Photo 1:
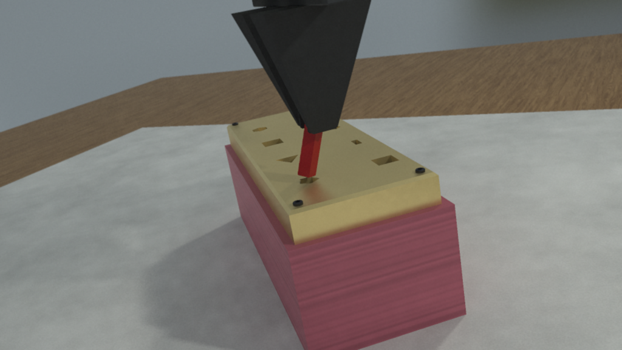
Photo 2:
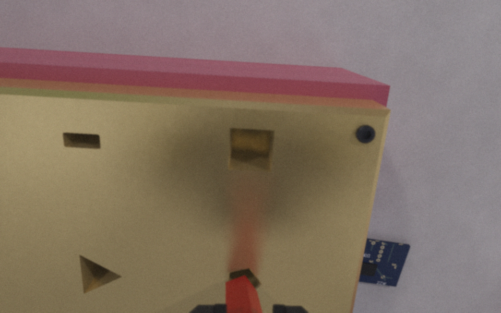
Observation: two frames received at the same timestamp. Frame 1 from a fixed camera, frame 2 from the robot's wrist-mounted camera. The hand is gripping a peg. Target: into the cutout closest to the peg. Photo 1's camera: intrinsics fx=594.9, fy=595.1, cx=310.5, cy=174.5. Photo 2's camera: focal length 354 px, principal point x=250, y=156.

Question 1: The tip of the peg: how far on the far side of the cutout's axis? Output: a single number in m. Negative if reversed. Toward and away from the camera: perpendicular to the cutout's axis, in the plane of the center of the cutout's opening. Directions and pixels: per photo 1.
0.0006
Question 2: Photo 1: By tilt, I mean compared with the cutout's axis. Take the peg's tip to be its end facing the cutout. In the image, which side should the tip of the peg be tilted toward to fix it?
Right
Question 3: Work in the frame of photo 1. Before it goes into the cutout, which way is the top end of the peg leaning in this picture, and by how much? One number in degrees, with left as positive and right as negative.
-19°
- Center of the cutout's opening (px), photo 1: x=308, y=180
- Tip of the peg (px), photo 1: x=305, y=174
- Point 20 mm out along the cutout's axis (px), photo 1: x=300, y=137
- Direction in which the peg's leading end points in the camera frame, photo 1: [-0.15, 0.94, 0.30]
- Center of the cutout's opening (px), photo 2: x=242, y=283
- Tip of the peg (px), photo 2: x=239, y=291
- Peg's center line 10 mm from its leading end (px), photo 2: x=241, y=308
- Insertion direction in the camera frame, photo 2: [0.01, -0.32, 0.95]
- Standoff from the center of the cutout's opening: 0.0026 m
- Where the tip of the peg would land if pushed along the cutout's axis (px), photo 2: x=239, y=284
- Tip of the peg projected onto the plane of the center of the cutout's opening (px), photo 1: x=306, y=180
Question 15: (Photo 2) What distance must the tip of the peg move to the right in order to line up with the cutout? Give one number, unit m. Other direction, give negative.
0.0007
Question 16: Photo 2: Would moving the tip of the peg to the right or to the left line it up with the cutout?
Right
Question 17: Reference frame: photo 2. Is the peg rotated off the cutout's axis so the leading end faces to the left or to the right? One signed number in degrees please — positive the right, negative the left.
-4
